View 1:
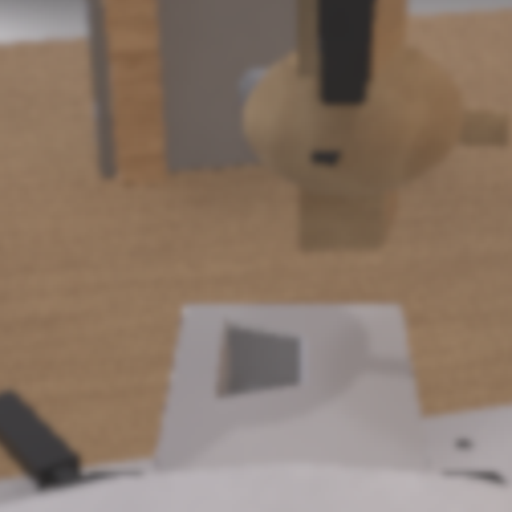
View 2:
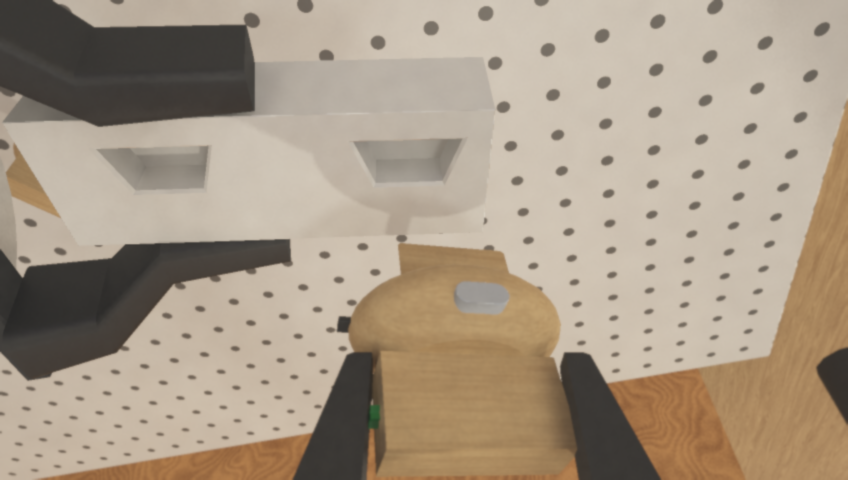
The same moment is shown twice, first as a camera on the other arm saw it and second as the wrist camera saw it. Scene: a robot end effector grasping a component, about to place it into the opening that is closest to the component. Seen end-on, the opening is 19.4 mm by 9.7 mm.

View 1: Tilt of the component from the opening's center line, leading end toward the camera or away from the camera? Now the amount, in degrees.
toward, 3°

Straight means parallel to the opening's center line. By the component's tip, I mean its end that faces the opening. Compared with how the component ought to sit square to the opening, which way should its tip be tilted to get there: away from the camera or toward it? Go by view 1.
Away from the camera

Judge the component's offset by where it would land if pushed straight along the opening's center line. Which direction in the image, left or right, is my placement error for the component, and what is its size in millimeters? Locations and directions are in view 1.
Right, 11 mm

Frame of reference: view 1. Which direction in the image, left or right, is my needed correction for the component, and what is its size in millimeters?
Left, 11 mm

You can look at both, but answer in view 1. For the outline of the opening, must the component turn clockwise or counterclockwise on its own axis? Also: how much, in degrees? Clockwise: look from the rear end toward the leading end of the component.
counterclockwise, 13°

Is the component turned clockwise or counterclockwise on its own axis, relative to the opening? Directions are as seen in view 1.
clockwise

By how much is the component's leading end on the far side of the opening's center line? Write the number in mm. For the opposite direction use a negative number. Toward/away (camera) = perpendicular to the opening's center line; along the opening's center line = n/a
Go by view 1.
6

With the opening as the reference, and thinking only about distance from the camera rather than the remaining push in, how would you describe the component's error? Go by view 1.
Further from the camera than the target

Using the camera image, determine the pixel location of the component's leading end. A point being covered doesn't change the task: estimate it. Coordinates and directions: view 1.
(353, 230)

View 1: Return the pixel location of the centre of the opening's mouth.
(262, 356)

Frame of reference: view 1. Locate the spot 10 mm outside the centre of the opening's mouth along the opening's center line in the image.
(261, 284)

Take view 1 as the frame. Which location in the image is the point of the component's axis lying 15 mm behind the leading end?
(355, 111)

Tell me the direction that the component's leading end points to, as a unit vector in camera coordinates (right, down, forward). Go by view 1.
[0.00, 0.93, 0.37]

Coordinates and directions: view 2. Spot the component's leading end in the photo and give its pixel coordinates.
(444, 264)

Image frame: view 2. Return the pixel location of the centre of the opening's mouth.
(408, 163)

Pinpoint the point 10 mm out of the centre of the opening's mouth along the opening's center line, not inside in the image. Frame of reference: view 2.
(410, 200)

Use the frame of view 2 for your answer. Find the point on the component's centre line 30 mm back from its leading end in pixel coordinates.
(471, 419)

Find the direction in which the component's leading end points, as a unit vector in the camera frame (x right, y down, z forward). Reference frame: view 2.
[-0.10, -0.71, 0.69]

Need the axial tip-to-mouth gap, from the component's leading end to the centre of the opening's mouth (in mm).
15 mm

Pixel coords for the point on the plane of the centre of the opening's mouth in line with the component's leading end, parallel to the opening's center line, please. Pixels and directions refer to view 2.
(439, 208)

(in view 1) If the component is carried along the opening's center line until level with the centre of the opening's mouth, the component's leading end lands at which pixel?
(350, 335)

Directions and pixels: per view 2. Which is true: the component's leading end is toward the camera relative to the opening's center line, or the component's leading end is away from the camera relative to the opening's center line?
away

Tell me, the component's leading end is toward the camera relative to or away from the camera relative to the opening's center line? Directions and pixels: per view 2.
away
